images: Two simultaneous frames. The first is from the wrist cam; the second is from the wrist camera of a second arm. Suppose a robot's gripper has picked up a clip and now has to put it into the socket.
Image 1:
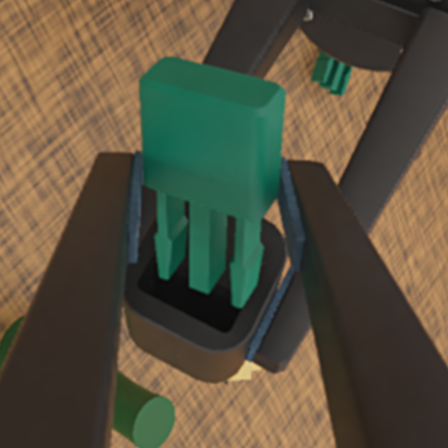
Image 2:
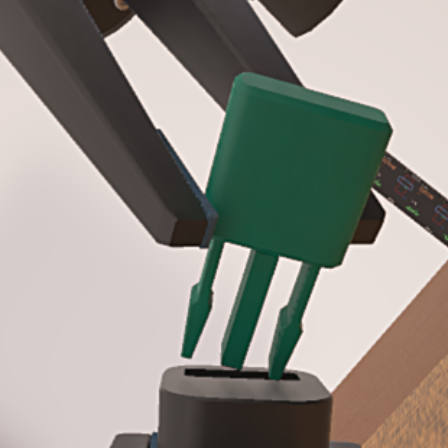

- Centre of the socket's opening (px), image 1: (190, 292)
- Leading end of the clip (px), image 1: (207, 279)
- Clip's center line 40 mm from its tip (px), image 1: (210, 105)
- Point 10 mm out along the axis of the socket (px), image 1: (191, 275)
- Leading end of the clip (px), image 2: (230, 358)
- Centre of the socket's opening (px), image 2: (241, 374)
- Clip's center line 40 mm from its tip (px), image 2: (304, 129)
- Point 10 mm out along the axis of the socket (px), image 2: (244, 318)
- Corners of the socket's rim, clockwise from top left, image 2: (184, 367), (295, 372), (302, 381), (183, 376)
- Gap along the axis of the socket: 3.3 mm
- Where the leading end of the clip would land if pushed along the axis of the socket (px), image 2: (229, 376)
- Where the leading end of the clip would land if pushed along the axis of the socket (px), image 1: (207, 285)
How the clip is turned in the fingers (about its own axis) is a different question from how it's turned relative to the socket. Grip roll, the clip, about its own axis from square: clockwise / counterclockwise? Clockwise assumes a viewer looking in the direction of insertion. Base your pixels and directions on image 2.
Clockwise
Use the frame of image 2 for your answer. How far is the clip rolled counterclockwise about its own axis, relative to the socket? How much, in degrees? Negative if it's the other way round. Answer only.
0
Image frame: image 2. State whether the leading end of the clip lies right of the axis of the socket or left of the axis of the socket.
Left
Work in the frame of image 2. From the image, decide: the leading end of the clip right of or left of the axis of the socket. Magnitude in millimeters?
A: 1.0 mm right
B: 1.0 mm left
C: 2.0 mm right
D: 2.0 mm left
D
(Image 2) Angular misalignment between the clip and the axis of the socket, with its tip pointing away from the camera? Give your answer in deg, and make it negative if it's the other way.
22
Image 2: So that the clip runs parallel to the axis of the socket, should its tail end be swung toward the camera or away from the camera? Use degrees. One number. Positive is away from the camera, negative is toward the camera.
22
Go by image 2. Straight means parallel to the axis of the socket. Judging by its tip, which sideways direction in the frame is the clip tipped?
Left
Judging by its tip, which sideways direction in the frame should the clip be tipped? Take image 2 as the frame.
Right
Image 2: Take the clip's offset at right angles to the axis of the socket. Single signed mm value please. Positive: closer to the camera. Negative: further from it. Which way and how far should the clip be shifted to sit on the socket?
-3.0
